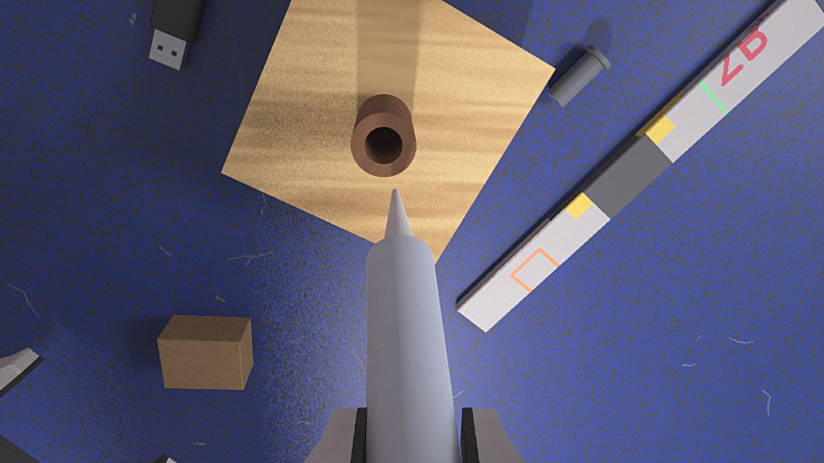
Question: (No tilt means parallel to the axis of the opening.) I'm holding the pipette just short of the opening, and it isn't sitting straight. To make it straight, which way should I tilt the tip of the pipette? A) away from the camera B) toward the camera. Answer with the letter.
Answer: A

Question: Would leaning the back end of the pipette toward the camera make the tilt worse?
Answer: No

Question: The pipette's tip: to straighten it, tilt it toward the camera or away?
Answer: Away, by 17°.

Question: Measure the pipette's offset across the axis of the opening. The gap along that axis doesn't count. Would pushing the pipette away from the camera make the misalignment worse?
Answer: Yes

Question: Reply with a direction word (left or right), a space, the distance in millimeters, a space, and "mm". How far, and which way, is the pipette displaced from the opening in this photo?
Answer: right 3.1 mm

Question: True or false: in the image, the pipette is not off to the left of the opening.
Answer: True
